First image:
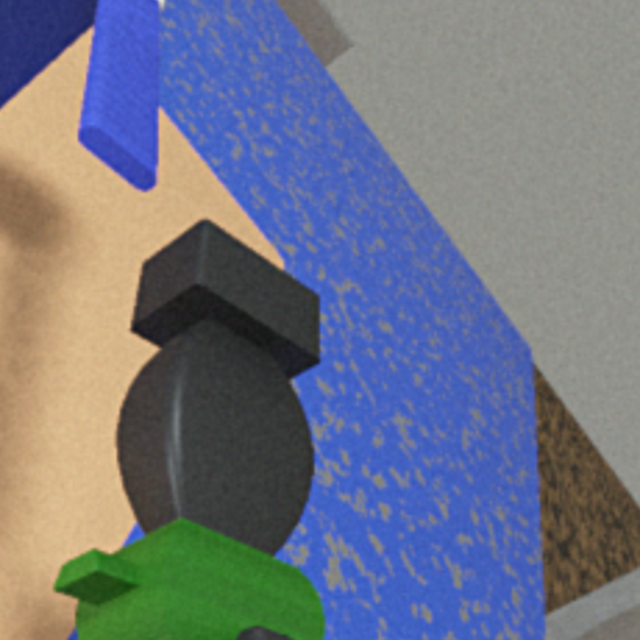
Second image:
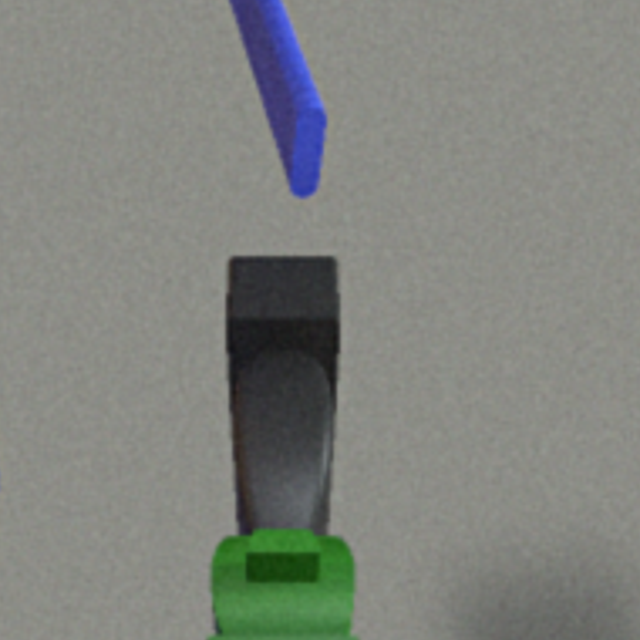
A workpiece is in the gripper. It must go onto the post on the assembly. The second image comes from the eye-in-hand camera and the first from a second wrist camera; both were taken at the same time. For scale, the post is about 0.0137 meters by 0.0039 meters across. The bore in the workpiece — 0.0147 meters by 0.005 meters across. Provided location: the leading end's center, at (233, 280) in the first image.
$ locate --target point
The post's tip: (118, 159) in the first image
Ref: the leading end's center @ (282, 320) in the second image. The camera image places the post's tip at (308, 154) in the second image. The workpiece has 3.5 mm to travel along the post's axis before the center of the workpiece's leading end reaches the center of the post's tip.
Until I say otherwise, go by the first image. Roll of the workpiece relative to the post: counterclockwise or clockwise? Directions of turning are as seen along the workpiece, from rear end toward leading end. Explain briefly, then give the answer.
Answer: Across its leading end, its midline runs from (171, 239) to (289, 316)
Matched to the post, that would run from (176, 236) to (284, 319)
So it's rolled about 5° counterclockwise
Final answer: counterclockwise
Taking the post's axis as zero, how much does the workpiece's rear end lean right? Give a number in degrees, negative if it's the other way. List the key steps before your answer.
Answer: Leading end at (233, 280)
50 mm back along its center line: (206, 601)
If it were straight, that would be at (259, 568)
The difference has a component of 51.1 px left
At about 8.84 px/mm, that's 51.1 / 8.84 = 5.8 mm
Its rear end leans asin(5.8 / 50) = 7° that way, so its leading end points right
Final answer: -7
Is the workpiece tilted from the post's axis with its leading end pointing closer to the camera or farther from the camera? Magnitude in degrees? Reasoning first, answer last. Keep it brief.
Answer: If it were straight, the workpiece would be seen about 40° from end-on
It's seen about 49° from end-on
Its rear end leans 49 - 40 = 9° farther from the camera, so its leading end points closer to the camera
Final answer: 9 degrees closer
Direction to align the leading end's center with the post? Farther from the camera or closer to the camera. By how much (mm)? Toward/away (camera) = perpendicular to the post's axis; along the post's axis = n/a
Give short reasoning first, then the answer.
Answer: The first image: leading end at (233, 280), post at (118, 159)
The second image: leading end at (282, 320), post at (308, 154)
Let g be the gap along the axis, d the offset away from the first image's camera, and s the offset to the right in the first image
s ≈ 16.4 mm
In the first image it looks 16.9 mm out along the axis: 0.54 g + 0.84 d - 0.1 s = 16.9
In the second image it looks -11.6 mm across the axis (right is positive): -0.92 d + 0.4 s = -11.6
Solving: g = 3.6 mm, d = 19.7 mm
Final answer: 19.7 mm closer
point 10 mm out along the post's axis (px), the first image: (115, 200)
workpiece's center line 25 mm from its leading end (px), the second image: (282, 452)
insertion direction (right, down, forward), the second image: [-0.19, -0.74, 0.65]
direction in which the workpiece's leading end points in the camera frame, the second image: [0.00, -0.76, 0.65]
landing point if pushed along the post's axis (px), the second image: (278, 304)
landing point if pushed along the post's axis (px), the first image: (232, 265)
